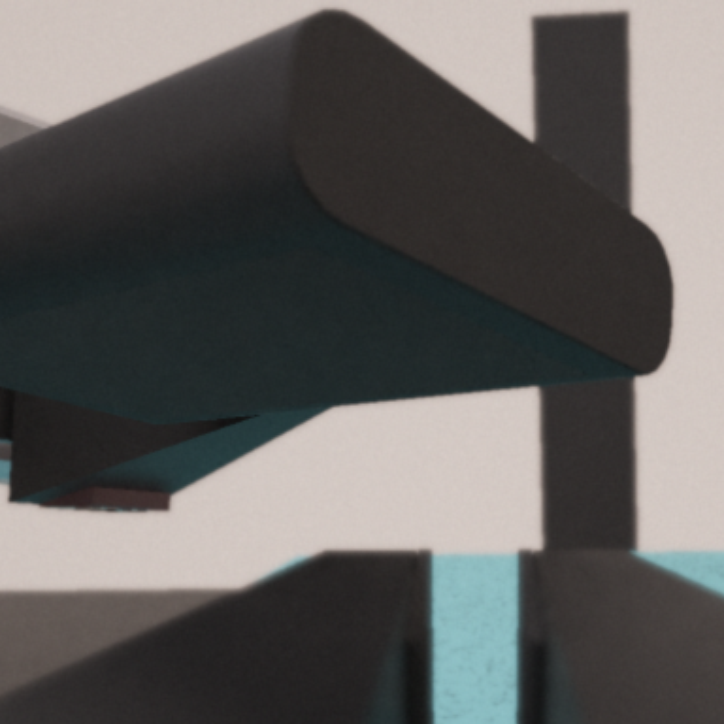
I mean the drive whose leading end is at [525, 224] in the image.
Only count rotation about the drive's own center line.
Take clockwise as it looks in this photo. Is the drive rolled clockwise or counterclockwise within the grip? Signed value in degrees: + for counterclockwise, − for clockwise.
-5.3

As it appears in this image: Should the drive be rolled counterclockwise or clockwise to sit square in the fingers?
counterclockwise
